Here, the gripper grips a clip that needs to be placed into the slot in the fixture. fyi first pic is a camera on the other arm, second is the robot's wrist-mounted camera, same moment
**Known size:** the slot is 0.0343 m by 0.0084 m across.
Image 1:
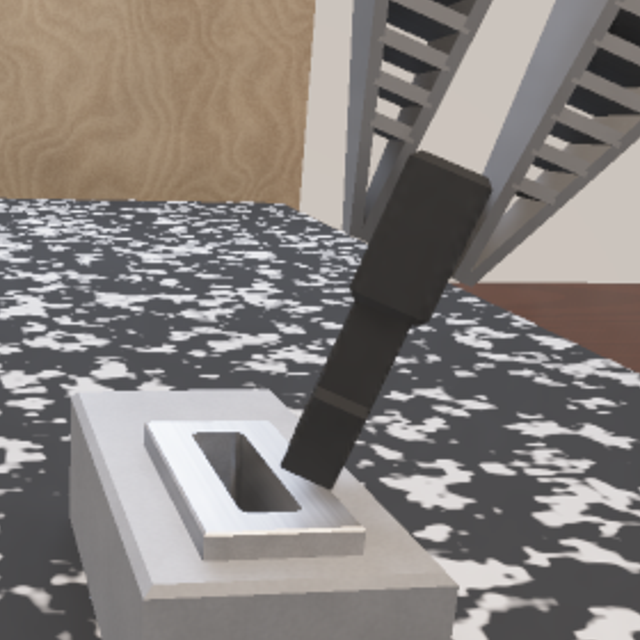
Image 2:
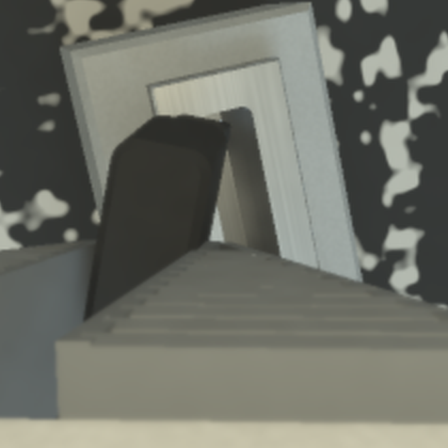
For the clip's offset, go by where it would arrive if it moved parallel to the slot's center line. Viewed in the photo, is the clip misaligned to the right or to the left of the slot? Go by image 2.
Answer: Left
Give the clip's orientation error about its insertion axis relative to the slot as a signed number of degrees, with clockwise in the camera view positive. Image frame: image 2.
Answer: 22°
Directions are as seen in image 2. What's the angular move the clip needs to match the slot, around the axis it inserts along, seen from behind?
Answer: 22 degrees counterclockwise
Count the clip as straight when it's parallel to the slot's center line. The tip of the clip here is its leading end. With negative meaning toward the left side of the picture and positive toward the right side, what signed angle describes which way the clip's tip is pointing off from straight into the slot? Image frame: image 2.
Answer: +20°
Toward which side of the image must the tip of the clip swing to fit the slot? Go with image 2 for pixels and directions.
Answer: Left
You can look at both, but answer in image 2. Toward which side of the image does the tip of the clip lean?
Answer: Right
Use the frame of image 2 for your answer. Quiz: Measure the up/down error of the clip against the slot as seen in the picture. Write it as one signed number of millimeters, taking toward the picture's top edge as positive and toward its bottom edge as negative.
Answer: +1.6 mm
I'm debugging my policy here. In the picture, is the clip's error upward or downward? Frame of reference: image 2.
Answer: Upward
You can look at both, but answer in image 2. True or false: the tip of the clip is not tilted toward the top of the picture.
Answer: False
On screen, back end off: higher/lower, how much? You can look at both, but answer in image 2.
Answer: Lower, 2°
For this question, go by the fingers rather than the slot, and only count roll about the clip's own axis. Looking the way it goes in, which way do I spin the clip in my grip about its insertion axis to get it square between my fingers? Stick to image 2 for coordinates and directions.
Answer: Counterclockwise
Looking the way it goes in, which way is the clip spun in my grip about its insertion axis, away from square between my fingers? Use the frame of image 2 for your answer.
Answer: Clockwise
